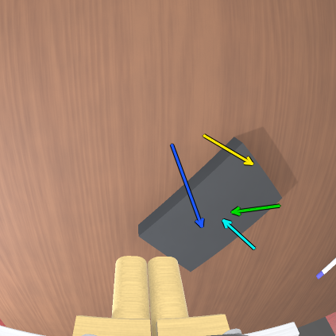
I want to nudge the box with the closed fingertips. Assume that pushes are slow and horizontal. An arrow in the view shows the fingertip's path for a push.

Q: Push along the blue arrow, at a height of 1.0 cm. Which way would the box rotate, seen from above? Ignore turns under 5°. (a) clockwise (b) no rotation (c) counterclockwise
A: c
